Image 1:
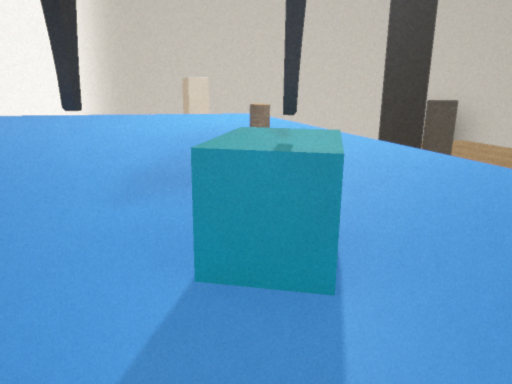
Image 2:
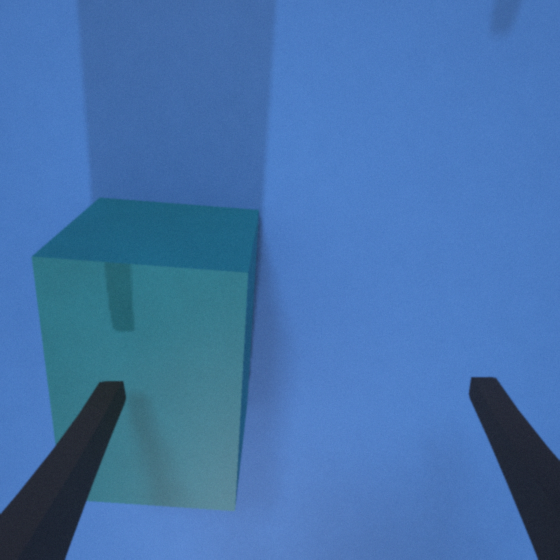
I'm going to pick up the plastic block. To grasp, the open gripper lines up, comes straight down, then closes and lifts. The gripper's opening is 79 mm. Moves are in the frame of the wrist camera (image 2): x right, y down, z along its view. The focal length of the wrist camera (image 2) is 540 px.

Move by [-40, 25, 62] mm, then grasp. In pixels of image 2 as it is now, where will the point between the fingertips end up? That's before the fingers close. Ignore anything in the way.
[172, 424]

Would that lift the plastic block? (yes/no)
yes
